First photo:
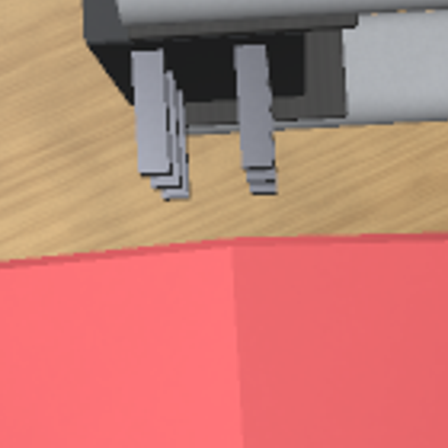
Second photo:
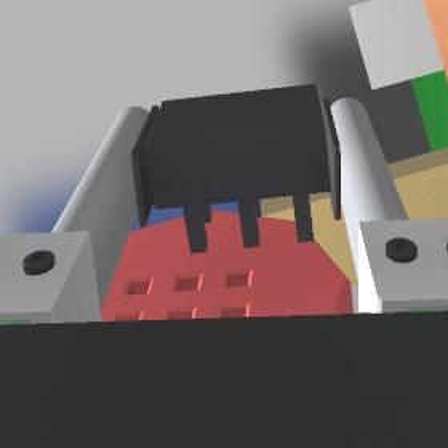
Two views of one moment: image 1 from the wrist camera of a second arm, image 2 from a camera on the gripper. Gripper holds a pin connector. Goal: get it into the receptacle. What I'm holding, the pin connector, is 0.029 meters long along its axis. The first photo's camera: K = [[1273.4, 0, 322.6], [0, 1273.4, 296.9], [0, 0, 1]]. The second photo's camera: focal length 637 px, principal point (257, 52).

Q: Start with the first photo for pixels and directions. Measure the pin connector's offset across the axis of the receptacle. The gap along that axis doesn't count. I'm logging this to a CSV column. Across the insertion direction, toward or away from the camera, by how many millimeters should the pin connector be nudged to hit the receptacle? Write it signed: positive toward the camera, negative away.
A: 17.4
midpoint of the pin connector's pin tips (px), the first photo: (214, 184)
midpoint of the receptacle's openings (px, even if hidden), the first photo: (278, 262)
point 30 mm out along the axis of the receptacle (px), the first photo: (262, 1)
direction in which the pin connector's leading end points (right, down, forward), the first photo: [0.06, 1.00, -0.04]
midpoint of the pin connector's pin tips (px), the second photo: (252, 227)
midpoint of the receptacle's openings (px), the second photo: (184, 298)
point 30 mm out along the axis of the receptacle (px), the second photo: (162, 181)
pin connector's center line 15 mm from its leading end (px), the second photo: (244, 170)
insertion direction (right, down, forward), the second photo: [0.12, 0.95, 0.29]
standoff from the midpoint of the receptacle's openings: 11.5 mm
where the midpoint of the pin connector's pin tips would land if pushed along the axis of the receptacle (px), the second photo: (258, 270)
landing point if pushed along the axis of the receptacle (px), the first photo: (219, 275)
